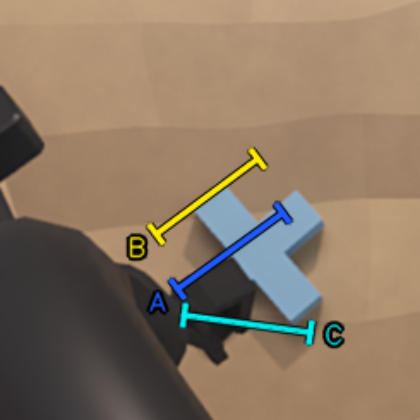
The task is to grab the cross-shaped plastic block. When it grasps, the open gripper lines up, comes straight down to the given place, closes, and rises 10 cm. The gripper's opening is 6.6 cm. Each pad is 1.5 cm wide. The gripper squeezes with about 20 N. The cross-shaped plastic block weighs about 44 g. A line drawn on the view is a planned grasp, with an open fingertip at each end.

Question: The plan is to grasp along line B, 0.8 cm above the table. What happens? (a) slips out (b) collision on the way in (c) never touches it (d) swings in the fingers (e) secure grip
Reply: e
